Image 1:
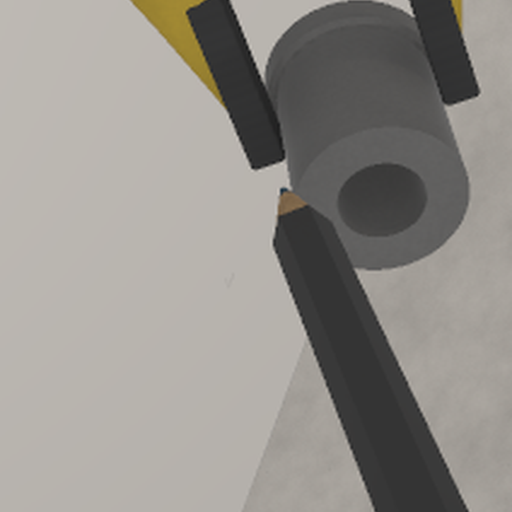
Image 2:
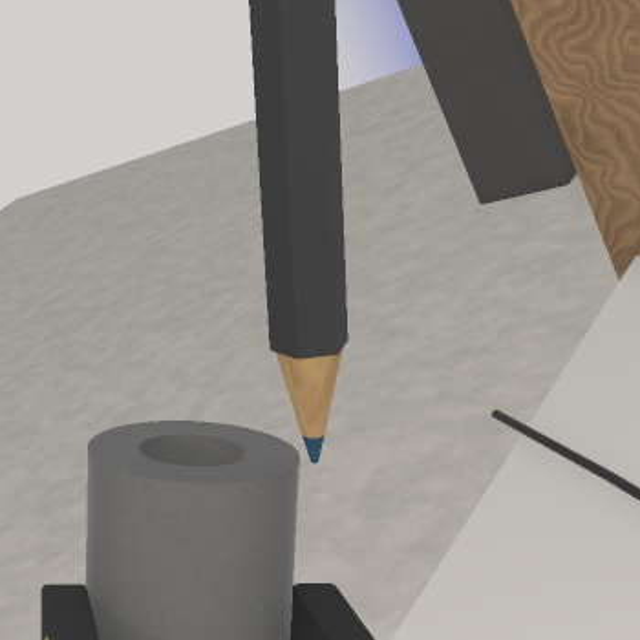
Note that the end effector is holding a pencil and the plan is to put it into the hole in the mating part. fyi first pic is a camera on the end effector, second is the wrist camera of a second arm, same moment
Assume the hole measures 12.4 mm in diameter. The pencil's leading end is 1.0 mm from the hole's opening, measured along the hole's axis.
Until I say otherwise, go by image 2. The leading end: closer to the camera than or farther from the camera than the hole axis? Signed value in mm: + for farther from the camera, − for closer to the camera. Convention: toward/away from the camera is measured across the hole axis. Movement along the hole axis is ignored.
-4.6
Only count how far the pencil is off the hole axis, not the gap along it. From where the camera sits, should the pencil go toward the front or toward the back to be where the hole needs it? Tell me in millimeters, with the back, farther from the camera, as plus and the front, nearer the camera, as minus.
+4.6 mm
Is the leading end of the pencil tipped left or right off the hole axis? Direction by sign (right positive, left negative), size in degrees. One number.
+6
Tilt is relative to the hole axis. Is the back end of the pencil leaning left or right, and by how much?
Left, 6°
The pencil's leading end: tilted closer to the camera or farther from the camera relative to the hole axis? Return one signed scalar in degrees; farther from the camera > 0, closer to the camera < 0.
+9
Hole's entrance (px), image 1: [382, 200]
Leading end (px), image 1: [283, 189]
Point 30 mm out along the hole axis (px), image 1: [416, 338]
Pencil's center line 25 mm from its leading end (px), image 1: [319, 273]
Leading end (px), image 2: [314, 461]
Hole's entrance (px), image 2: [192, 449]
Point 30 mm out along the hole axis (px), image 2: [200, 190]
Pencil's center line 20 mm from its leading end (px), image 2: [306, 288]
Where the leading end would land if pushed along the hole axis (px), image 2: [314, 470]
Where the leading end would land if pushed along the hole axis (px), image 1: [282, 185]
